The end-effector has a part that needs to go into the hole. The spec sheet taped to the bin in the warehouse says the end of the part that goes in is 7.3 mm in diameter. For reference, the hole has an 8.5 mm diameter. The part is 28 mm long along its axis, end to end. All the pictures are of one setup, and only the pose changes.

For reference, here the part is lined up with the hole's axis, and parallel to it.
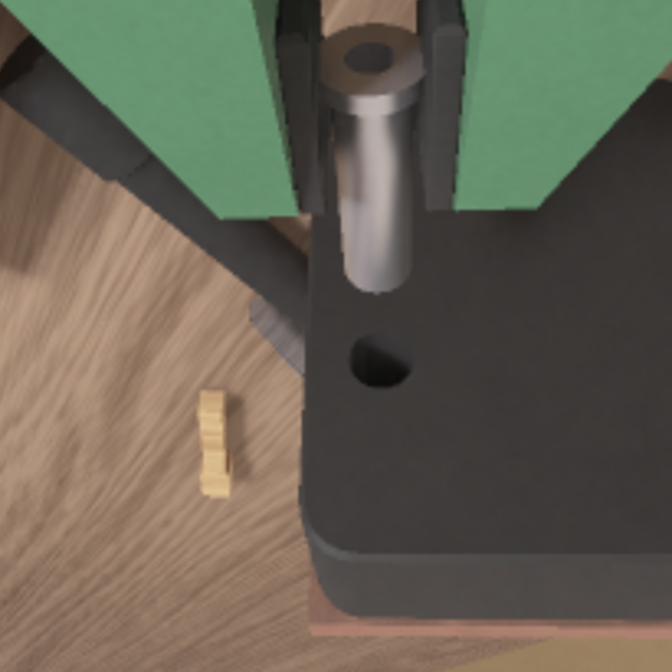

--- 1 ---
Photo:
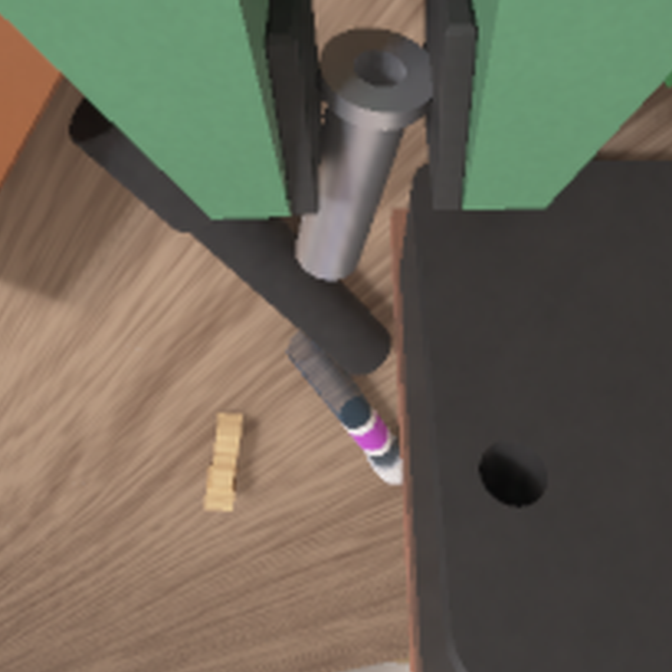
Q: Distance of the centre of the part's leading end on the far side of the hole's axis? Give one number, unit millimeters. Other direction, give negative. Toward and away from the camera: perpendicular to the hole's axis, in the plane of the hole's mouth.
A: 8.0
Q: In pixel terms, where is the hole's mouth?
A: [513, 472]
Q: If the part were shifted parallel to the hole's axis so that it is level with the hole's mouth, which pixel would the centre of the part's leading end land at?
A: [326, 363]

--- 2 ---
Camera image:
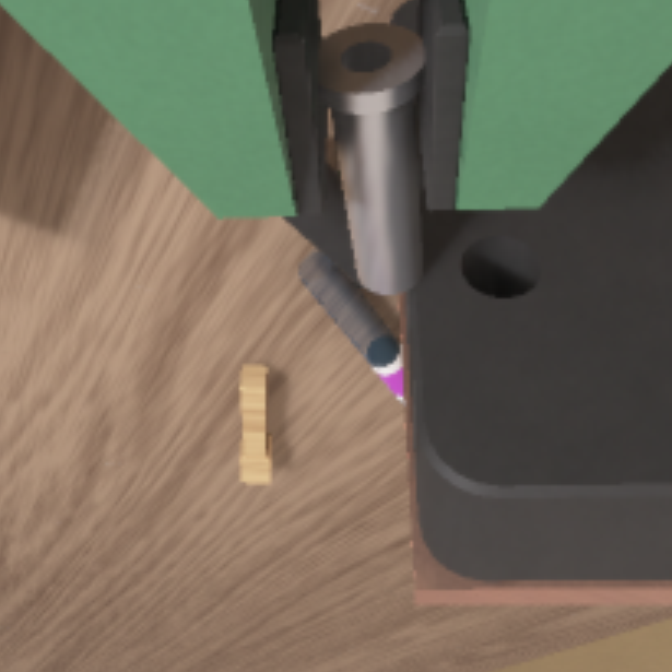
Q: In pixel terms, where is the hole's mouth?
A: [500, 266]
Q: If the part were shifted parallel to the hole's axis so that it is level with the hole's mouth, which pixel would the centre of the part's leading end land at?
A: [390, 269]

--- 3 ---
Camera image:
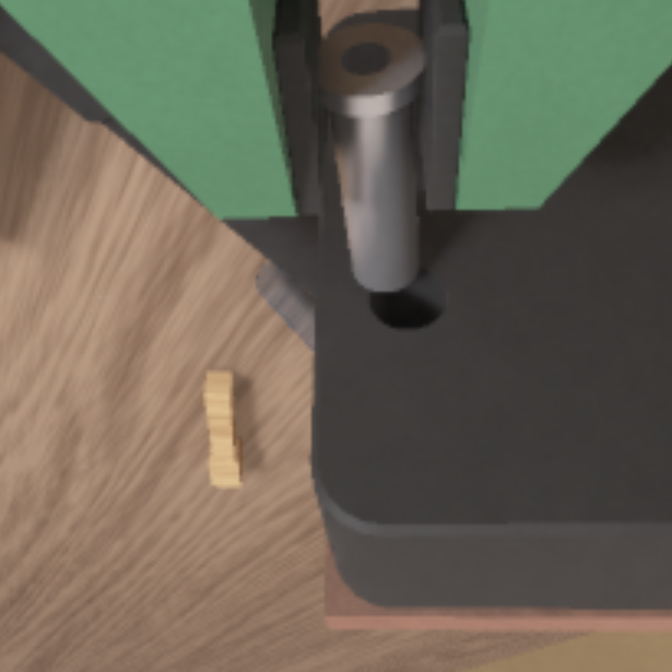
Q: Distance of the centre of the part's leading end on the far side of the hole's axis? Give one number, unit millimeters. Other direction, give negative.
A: 3.3
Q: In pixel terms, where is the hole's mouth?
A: [407, 296]
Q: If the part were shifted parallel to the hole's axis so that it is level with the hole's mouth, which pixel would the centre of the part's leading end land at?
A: [386, 273]
